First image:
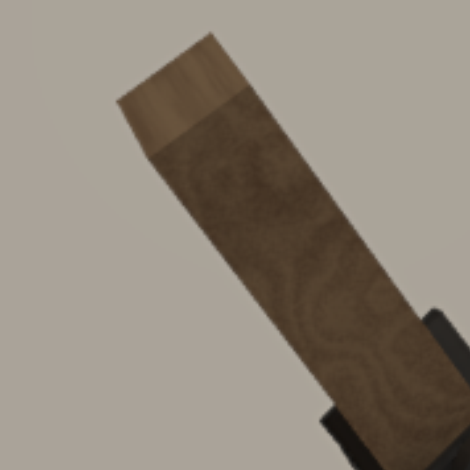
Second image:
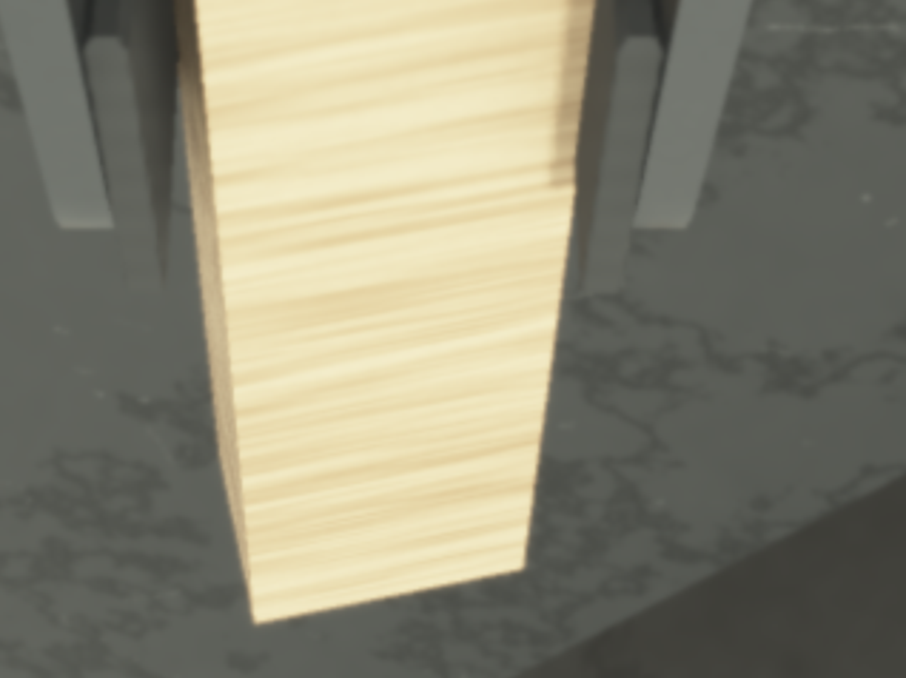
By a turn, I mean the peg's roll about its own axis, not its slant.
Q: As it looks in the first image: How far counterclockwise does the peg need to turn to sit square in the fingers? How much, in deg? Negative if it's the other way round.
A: 13
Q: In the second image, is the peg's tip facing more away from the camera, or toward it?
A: Away
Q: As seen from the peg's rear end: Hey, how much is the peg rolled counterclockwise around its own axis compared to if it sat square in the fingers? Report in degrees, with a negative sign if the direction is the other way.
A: 13
